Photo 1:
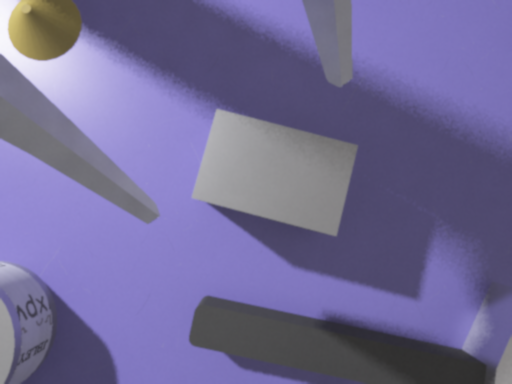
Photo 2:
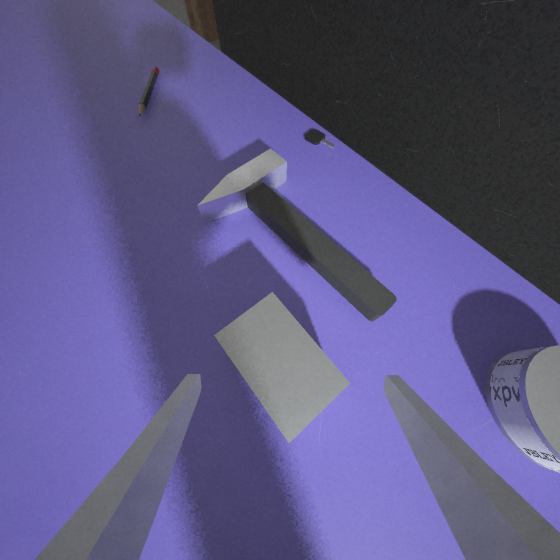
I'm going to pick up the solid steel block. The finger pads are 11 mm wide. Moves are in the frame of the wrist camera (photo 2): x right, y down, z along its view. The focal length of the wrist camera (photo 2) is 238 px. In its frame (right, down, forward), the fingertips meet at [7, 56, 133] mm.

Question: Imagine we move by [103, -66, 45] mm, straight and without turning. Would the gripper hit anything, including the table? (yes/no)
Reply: no
